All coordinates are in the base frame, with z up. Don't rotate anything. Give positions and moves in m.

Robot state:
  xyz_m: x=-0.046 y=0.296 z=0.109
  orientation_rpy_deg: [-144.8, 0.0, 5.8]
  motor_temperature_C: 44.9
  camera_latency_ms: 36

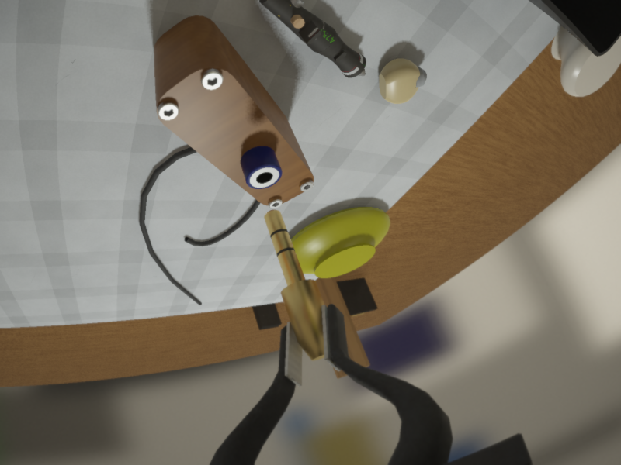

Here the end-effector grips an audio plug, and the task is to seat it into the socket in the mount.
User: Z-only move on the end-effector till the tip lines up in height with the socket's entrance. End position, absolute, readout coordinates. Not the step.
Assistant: x=-0.046 y=0.296 z=0.093
